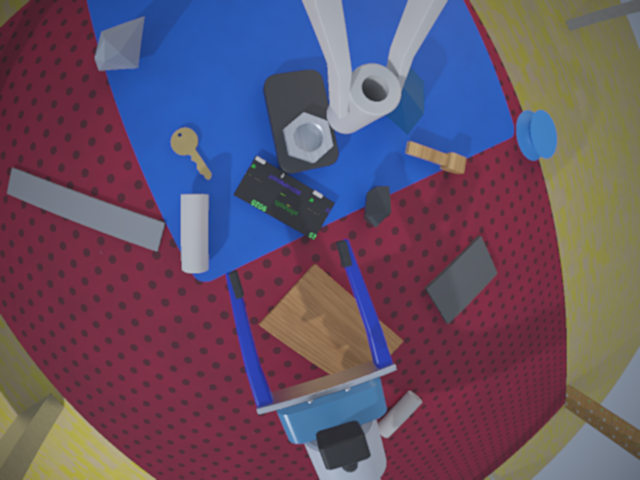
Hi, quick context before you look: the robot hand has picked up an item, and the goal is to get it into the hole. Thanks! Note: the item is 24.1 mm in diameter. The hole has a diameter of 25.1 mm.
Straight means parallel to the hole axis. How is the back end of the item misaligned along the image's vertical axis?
Tilted down
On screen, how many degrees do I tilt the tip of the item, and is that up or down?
1.6°, down
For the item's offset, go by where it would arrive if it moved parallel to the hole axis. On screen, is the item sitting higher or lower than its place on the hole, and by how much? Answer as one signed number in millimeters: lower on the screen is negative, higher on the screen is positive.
+4 mm
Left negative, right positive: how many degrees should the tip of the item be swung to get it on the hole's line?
-7.6°
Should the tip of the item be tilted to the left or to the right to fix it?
The tip should be tilted to the left.
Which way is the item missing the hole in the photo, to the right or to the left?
It's missing it to the right.
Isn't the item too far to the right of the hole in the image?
Yes
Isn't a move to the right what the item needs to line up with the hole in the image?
No
